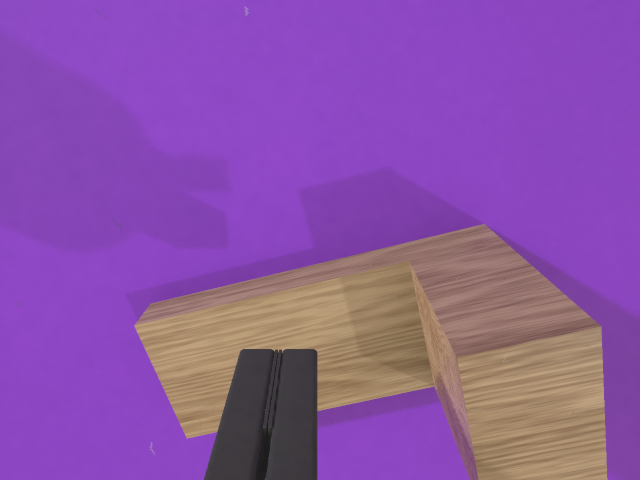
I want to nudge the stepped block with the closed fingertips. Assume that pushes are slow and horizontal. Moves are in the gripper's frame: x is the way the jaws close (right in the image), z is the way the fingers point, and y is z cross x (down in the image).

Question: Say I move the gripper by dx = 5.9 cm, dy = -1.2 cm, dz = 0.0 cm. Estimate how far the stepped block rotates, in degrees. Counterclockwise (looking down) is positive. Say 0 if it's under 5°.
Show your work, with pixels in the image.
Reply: The push goes from (279, 372) to (506, 335).
In the image, it goes mostly right.
The center of mass is at (393, 346). Projected to the push's height, it's at (415, 426).
The push's line passes above the center of mass.
Pushing right, above the center of mass, turns it clockwise.
Answer: -19

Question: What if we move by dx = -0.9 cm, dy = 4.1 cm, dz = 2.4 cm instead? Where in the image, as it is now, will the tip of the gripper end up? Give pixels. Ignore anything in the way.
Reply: (263, 427)
